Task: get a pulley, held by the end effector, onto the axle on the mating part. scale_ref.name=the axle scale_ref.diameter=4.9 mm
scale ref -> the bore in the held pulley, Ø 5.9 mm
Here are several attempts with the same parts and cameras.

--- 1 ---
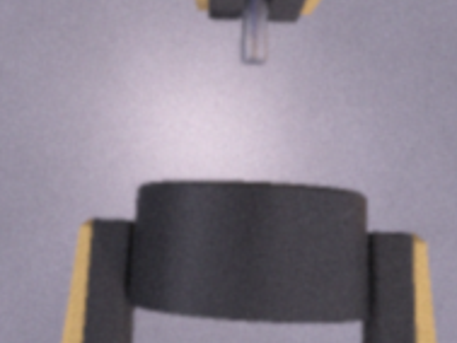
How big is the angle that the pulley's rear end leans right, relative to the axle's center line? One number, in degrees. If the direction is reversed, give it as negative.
0
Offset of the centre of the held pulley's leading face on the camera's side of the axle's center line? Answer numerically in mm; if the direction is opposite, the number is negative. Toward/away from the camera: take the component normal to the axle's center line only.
0.0
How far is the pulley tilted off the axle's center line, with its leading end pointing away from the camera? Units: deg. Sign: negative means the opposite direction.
0
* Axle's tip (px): (253, 61)

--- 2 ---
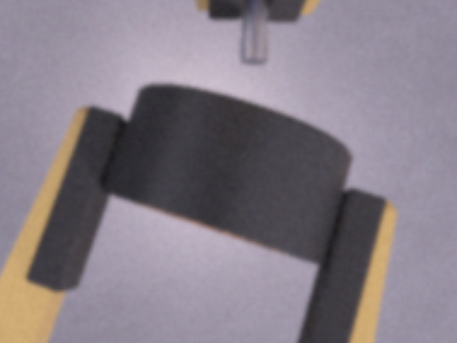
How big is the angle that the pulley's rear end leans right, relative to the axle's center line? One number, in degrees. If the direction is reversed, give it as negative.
-16
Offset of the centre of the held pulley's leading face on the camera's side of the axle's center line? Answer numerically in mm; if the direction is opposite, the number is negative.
-0.1
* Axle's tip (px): (253, 61)

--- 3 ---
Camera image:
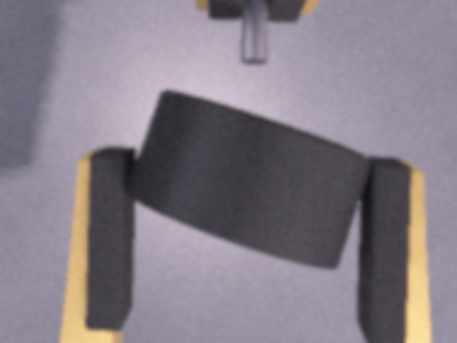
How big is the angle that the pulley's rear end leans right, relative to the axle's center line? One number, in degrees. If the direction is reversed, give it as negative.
-17
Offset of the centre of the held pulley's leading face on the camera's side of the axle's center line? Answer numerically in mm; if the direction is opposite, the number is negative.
-1.9
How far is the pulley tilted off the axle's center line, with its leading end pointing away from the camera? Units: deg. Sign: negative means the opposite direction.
-7
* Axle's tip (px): (253, 61)

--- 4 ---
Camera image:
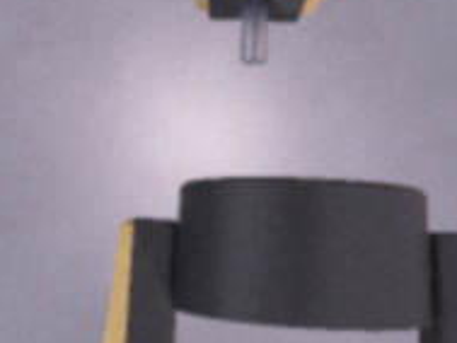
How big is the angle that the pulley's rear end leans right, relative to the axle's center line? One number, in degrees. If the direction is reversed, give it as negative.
0
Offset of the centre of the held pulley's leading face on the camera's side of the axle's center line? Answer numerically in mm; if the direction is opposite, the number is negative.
+6.1
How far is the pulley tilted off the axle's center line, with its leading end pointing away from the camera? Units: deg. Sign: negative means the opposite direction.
0
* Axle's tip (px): (253, 61)

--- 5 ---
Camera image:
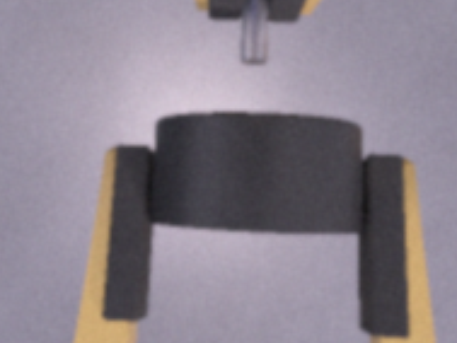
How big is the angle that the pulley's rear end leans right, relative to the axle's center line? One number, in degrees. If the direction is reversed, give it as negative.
0
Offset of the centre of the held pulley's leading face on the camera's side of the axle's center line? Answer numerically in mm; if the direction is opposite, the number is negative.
-10.2
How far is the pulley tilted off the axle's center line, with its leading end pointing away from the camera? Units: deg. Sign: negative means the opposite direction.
-4
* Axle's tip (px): (253, 61)

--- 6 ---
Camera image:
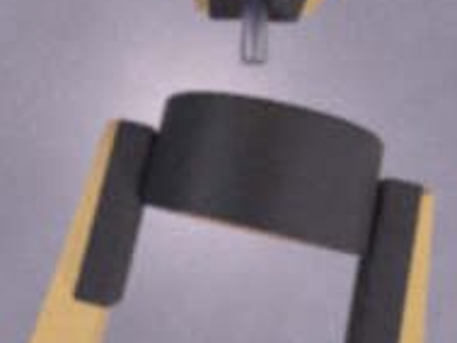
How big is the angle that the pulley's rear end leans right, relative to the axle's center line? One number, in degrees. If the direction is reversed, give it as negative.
-10
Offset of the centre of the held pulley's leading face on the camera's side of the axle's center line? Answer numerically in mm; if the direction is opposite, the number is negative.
-1.3
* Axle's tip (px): (253, 61)
